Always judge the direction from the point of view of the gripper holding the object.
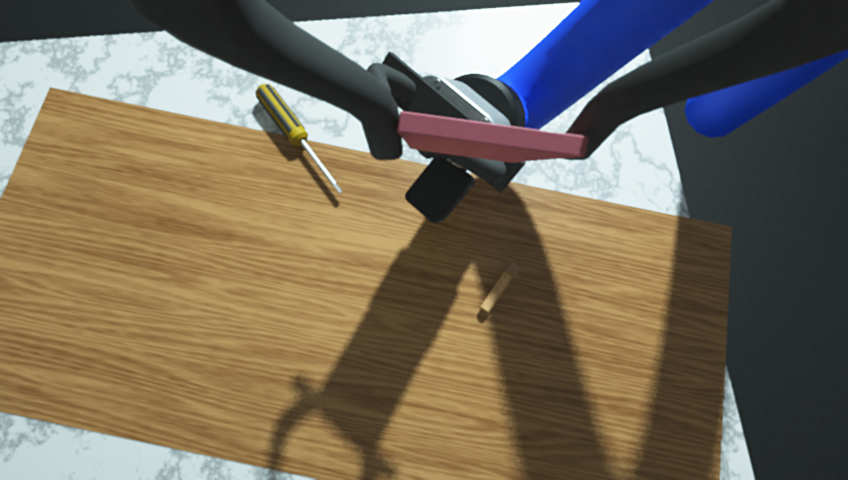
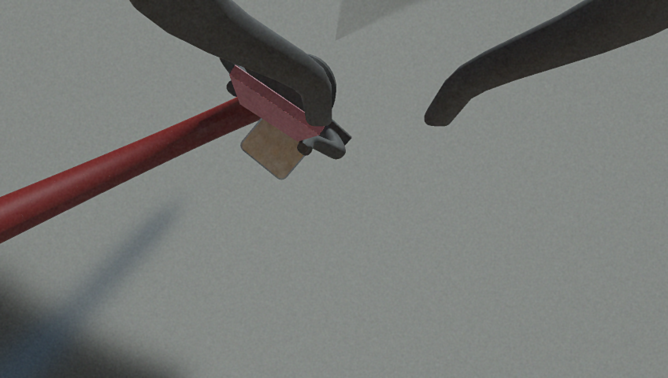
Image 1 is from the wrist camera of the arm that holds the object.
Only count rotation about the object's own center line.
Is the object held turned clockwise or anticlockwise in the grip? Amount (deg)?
8° clockwise

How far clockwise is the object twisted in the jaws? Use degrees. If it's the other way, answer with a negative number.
8
